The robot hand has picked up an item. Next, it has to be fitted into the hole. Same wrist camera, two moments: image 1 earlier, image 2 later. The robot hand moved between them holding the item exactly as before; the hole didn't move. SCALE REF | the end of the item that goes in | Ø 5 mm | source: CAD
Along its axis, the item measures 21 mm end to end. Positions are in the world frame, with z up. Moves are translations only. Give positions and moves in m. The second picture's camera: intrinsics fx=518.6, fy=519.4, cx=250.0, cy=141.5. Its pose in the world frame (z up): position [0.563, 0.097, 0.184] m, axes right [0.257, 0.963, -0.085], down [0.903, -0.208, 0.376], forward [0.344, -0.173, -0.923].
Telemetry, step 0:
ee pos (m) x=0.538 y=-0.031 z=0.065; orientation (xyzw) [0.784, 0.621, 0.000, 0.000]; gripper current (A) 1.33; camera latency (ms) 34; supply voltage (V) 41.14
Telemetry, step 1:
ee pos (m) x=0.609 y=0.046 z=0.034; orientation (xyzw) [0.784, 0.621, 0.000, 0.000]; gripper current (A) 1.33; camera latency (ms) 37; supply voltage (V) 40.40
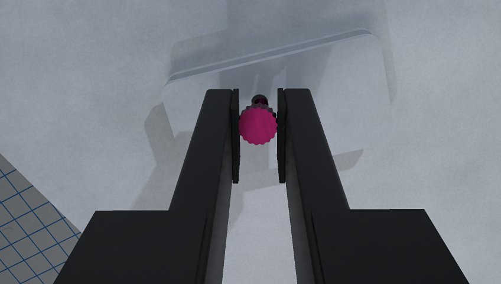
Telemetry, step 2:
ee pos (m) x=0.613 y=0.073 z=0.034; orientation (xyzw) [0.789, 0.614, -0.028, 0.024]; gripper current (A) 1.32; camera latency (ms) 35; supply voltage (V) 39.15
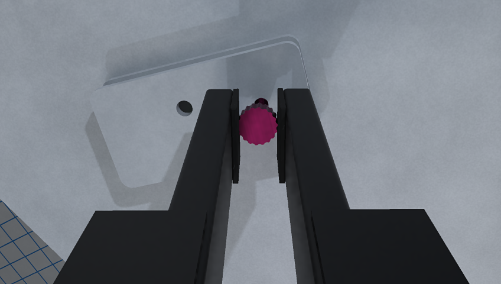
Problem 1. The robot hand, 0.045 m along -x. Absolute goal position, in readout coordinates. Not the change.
x=0.568 y=0.073 z=0.034
